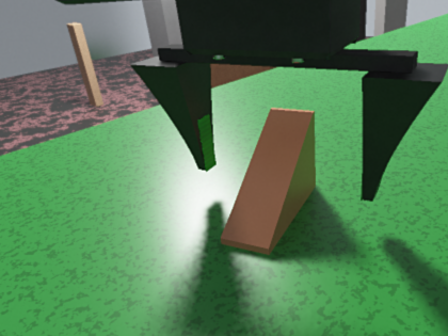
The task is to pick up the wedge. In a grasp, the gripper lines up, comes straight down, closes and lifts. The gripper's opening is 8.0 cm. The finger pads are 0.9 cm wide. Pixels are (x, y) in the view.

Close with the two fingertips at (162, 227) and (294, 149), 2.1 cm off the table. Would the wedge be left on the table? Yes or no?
Yes
